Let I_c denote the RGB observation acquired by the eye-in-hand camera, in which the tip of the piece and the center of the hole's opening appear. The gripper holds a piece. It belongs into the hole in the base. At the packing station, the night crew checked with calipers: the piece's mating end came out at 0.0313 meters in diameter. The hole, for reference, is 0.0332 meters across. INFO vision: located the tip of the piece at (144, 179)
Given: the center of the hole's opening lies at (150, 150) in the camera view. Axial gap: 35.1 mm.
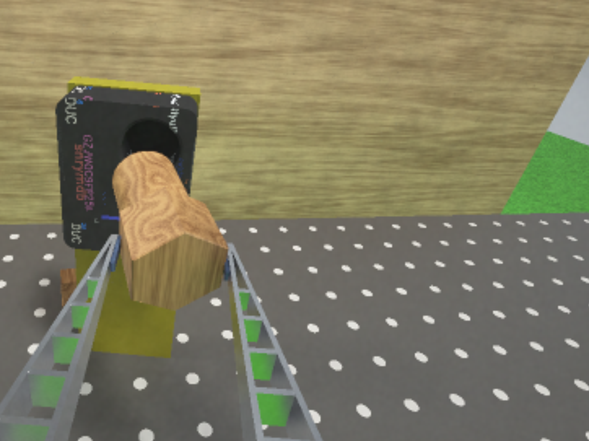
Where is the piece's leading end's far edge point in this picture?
(137, 205)

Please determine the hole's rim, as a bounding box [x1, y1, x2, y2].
[121, 121, 179, 176]

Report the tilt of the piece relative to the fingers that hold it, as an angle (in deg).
19

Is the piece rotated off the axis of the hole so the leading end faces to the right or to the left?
left

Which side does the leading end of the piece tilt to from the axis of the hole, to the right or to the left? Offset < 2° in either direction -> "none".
left

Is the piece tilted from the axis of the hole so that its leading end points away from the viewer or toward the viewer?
toward

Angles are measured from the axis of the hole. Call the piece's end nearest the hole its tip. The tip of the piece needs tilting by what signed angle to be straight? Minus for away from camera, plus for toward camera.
-3°

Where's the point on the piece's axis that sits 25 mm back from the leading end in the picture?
(155, 209)

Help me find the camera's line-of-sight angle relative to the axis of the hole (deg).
22

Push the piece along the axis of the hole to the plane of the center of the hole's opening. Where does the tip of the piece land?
(150, 152)

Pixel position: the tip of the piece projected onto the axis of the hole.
(143, 177)

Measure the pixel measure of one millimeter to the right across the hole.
1.8

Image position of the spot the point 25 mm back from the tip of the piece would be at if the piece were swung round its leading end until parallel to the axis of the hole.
(138, 204)
